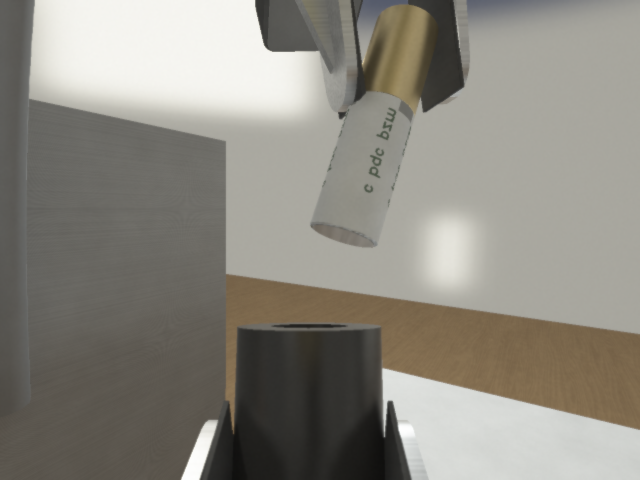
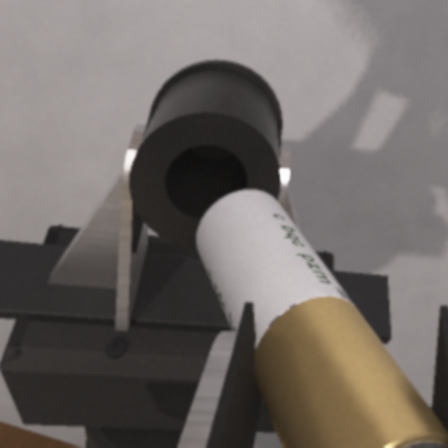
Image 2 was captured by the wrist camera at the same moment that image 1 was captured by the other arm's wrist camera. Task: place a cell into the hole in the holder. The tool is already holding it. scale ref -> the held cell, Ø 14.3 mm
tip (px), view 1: (342, 236)
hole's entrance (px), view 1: (309, 325)
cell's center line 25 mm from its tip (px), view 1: (376, 127)
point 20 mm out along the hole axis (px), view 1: (310, 223)
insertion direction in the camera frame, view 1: [0.00, 0.99, -0.16]
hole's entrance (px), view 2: (206, 182)
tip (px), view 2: (241, 230)
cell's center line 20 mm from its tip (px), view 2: (284, 305)
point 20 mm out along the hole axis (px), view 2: (196, 239)
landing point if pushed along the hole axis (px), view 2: (243, 182)
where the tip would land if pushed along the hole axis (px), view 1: (343, 325)

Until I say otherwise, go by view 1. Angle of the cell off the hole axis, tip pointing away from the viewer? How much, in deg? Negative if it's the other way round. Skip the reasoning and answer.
-1.9

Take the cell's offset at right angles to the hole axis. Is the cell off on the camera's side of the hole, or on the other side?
the other side

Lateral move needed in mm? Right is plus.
-7 mm

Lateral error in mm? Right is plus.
7 mm
